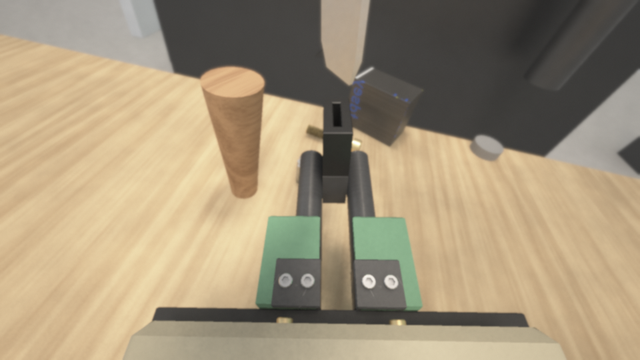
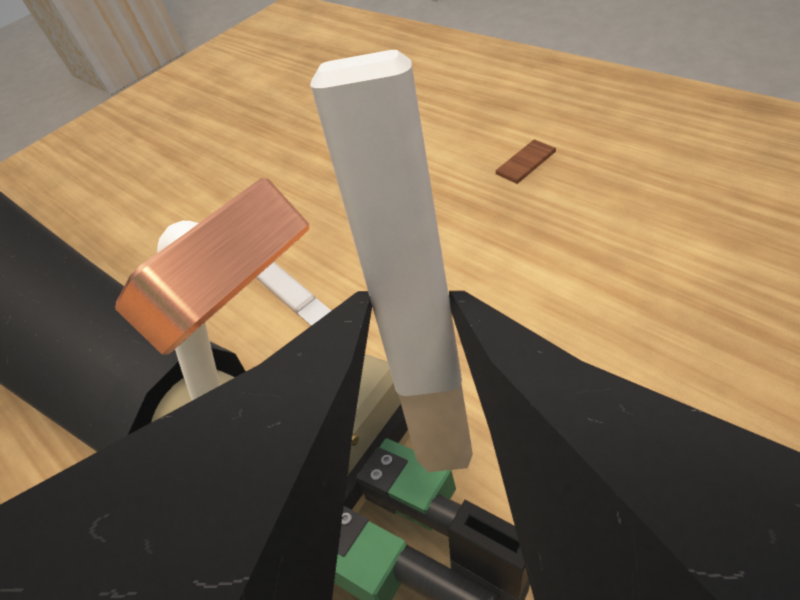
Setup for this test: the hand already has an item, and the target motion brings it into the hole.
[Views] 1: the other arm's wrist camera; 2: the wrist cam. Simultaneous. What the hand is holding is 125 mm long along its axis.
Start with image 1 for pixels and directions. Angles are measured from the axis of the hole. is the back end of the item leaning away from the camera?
no
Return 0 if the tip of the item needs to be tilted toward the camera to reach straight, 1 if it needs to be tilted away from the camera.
0
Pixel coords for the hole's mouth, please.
[337, 113]
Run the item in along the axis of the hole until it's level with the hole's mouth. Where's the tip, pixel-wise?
[335, 137]
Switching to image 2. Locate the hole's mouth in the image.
[492, 532]
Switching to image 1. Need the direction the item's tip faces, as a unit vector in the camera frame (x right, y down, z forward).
[0.01, 0.62, 0.79]
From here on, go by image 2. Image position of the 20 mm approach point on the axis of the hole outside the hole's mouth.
[493, 504]
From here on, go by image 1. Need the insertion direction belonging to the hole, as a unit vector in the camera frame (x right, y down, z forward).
[0.00, 0.69, 0.72]
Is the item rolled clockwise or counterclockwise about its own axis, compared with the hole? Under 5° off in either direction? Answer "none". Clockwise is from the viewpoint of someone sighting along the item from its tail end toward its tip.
counterclockwise
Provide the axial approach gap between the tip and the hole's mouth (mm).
25.0
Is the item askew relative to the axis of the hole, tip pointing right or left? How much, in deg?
0°
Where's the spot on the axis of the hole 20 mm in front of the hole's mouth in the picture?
[339, 68]
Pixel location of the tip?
[338, 75]
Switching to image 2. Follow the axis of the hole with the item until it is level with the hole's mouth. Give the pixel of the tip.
[450, 506]
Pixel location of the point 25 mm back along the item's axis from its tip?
[436, 419]
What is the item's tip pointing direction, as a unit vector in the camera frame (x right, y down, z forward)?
[0.17, 0.76, 0.62]
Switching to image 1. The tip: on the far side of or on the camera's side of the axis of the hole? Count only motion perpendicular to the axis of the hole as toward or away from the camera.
camera's side
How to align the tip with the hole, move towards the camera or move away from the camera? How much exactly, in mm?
16.5 mm away
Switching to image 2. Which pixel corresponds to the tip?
[447, 468]
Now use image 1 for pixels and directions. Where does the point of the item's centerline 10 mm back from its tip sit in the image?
[340, 43]
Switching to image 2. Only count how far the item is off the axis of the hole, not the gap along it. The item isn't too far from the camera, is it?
Yes, it is.
